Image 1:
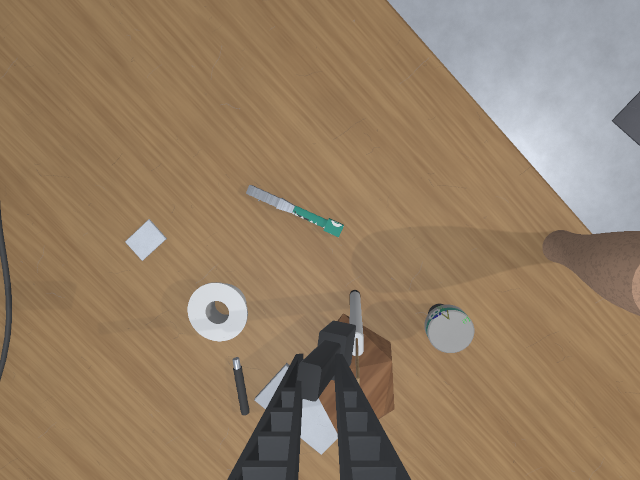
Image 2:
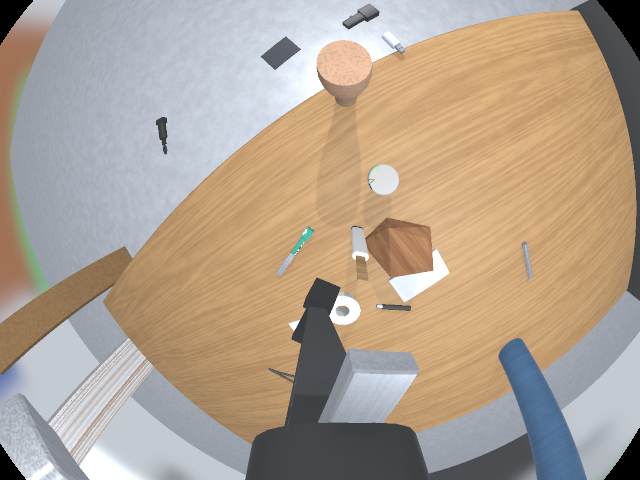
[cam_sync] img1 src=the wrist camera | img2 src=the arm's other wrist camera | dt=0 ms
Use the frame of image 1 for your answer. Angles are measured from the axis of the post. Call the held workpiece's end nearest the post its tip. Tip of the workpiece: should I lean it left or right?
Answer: Left.

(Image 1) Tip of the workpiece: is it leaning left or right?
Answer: Right.

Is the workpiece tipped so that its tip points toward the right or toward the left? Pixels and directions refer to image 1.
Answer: Its tip points toward the right.

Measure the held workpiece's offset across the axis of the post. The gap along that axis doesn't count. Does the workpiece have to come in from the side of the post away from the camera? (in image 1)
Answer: No

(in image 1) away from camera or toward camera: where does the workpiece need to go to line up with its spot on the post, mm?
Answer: away from camera, 26.7 mm

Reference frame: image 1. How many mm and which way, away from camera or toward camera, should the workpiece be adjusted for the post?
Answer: 26.7 mm away from the camera.

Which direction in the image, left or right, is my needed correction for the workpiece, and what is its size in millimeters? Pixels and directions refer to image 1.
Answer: Right, 8.3 mm

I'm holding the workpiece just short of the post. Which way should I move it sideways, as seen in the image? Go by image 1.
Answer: Right.

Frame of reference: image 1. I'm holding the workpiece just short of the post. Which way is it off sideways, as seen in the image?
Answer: Left.

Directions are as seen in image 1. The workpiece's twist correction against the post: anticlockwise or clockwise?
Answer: The twist correction is anticlockwise.

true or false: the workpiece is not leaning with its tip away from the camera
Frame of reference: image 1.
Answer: false

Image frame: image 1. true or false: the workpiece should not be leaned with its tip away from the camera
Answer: true

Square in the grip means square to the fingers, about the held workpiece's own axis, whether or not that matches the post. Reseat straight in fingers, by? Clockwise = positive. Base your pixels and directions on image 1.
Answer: -8°

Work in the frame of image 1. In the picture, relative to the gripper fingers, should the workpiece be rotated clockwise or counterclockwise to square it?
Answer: It should be rotated counterclockwise.
